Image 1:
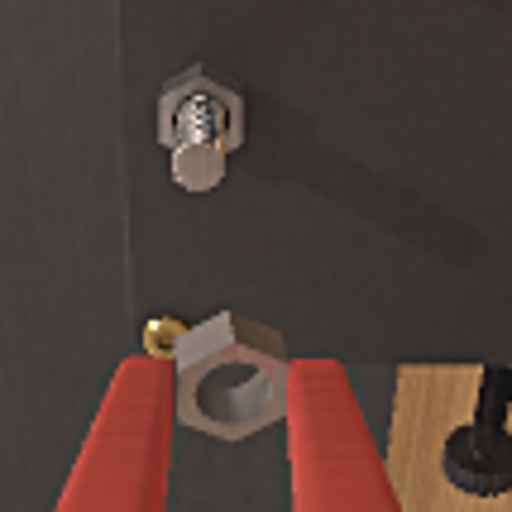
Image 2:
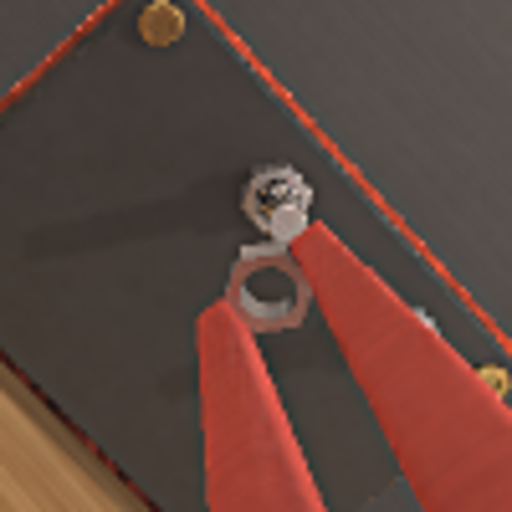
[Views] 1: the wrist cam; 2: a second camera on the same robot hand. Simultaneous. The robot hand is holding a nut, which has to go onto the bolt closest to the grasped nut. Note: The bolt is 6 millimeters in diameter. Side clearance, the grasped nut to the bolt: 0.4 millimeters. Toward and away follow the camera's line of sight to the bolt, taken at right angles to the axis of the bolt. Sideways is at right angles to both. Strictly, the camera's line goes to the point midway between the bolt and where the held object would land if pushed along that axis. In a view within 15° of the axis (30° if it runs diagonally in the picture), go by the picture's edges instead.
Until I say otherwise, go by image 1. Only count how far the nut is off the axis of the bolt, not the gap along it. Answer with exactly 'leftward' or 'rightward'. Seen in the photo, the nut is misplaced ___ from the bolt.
rightward

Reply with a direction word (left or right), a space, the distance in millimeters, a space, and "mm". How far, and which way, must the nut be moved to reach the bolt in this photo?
left 4 mm

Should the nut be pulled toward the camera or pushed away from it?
pulled

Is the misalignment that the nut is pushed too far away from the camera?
Yes

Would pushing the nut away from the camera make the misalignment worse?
Yes
